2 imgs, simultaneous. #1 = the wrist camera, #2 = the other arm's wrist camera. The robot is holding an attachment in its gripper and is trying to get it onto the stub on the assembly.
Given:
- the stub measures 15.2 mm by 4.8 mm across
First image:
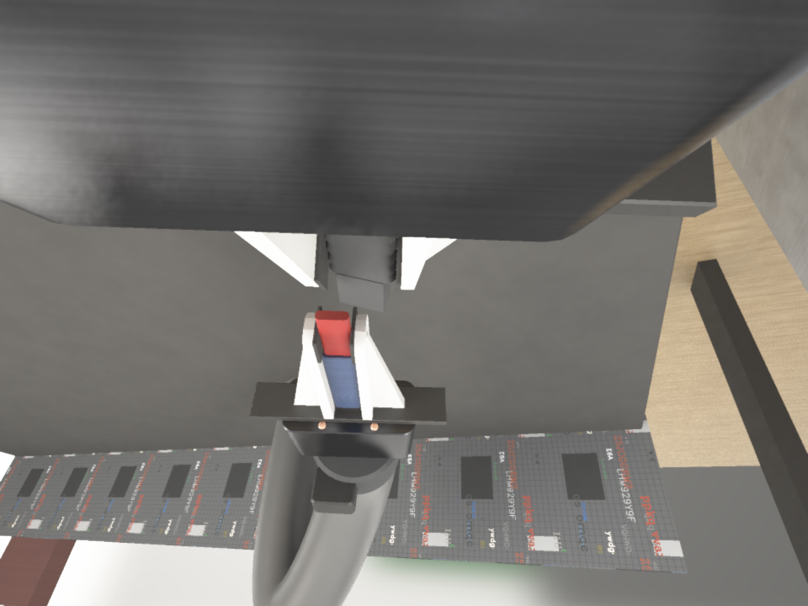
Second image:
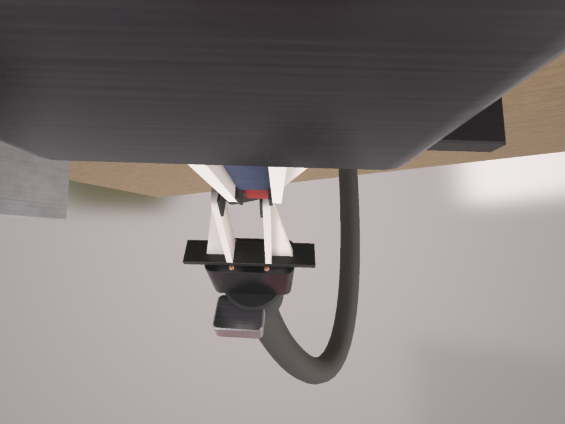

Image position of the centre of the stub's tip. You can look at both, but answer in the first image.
[332, 315]

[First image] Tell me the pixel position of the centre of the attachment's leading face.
[364, 298]

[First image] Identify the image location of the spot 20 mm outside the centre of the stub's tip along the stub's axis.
[326, 289]

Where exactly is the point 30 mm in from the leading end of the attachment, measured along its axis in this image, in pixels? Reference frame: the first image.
[361, 255]

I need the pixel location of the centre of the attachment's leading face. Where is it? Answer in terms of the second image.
[236, 181]

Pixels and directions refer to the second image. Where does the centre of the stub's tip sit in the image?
[258, 194]

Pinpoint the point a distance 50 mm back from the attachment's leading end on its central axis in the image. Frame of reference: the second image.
[245, 196]

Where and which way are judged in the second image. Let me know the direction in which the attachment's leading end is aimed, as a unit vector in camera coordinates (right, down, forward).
[0.01, -0.15, -0.99]

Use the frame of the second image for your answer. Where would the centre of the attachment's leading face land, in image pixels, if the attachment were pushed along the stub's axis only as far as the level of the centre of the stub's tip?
[236, 181]

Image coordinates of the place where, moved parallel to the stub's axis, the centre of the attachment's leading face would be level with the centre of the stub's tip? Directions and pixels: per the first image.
[365, 301]

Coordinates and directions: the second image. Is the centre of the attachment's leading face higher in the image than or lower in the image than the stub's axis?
Higher

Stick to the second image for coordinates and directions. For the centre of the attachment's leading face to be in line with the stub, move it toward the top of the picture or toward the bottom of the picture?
Down

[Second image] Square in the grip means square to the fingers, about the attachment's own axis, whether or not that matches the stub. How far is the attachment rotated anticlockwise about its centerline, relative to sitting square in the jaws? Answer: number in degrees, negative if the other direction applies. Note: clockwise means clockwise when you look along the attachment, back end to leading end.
-13

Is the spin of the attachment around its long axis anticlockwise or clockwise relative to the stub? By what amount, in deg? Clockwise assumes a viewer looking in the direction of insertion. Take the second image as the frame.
Clockwise, 13 deg

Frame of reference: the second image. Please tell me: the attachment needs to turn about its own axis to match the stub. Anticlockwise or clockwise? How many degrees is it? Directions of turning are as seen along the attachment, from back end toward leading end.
Anticlockwise, 13 deg

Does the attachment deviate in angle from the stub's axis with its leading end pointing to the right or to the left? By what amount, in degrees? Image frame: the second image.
0 deg

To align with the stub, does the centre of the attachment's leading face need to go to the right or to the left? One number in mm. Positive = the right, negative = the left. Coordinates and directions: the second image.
13.8
